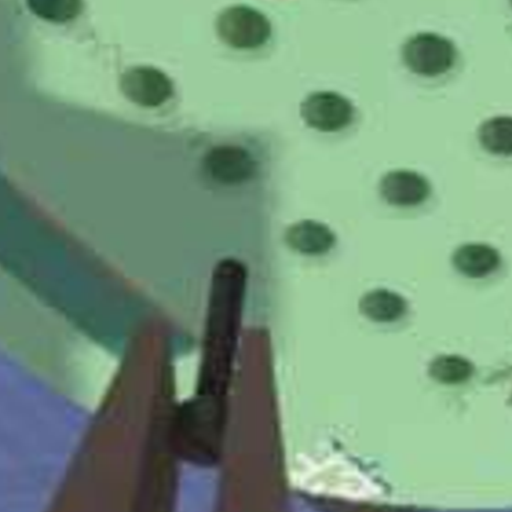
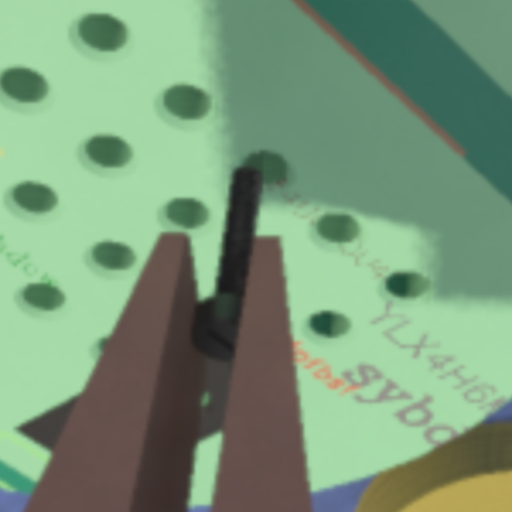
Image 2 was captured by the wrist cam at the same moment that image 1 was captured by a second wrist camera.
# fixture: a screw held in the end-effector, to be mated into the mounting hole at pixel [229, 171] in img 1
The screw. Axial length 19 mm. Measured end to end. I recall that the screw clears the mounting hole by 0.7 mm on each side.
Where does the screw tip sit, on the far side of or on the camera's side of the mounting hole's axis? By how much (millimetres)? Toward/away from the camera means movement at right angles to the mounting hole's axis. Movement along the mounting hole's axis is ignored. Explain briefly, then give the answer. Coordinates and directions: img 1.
Img 1: tip at (231, 269), mounting hole at (229, 171)
Img 2: tip at (247, 176), mounting hole at (264, 172)
Let g be the gap along the axis, d the offset away from img 1's camera, and s the offset to the right in img 1
s ≈ 1.3 mm
In img 1 it looks 8.1 mm out along the axis: 0.69 g + 0.73 d = 8.1
In img 2 it looks 0.5 mm out along the axis: 0.72 g - 0.7 d + 0.02 s = 0.5
Solving: g = 6.0 mm, d = 5.5 mm
Final answer: far side, 5.5 mm
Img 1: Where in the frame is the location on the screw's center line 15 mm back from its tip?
(210, 404)
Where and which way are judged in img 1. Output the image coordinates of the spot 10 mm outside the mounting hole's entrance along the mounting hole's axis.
(216, 255)
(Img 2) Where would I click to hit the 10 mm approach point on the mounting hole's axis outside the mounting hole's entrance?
(253, 251)
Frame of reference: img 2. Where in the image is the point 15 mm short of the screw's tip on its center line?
(229, 302)
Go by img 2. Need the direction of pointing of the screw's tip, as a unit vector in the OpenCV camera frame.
[0.02, -0.77, 0.64]
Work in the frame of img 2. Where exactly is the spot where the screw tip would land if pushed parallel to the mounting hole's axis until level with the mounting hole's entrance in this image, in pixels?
(254, 129)
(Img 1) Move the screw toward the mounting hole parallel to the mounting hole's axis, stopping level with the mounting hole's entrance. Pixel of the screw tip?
(238, 219)
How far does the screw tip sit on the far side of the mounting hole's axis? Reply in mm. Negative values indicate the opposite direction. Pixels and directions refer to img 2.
-5.4
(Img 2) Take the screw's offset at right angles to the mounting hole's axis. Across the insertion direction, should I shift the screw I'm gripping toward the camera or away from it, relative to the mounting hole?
I should shift it away from the camera.
